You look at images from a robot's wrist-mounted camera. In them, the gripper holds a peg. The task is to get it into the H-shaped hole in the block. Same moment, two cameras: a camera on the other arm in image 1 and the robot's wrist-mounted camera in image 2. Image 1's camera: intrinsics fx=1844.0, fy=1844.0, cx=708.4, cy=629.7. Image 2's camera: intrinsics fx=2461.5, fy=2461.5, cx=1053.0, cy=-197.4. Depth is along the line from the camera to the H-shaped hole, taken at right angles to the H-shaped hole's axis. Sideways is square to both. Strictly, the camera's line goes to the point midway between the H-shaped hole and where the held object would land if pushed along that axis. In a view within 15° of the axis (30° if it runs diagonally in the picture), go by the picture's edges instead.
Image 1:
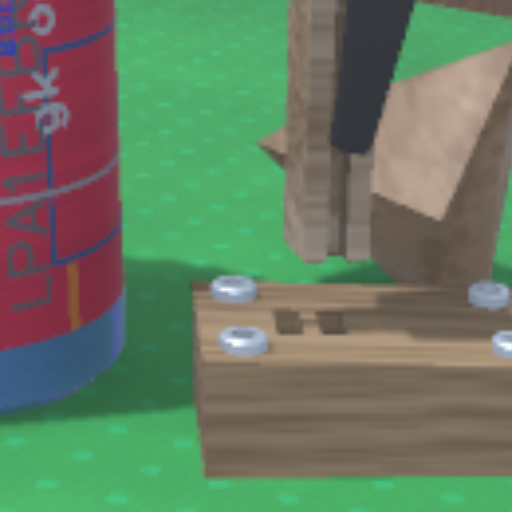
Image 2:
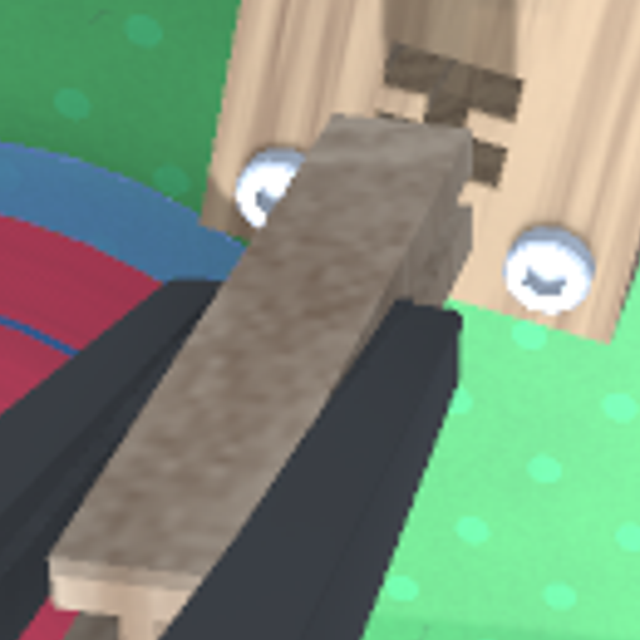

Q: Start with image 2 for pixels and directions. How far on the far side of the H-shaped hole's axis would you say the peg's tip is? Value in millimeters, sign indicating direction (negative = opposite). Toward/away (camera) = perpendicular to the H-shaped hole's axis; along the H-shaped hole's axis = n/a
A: -1.8
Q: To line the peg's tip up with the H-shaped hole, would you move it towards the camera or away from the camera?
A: away
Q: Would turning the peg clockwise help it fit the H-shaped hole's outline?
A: Yes.
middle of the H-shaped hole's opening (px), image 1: (310, 321)
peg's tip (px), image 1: (325, 253)
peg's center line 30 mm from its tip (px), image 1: (333, 27)
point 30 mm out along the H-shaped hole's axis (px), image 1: (315, 103)
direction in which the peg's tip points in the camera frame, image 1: [-0.13, 0.87, 0.48]
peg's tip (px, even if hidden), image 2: (407, 175)
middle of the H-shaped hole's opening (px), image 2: (444, 116)
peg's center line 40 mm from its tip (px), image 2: (158, 613)
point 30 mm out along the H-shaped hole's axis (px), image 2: (292, 395)
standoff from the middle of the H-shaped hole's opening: 9.8 mm
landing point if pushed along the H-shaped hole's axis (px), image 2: (450, 95)
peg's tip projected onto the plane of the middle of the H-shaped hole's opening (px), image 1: (324, 321)
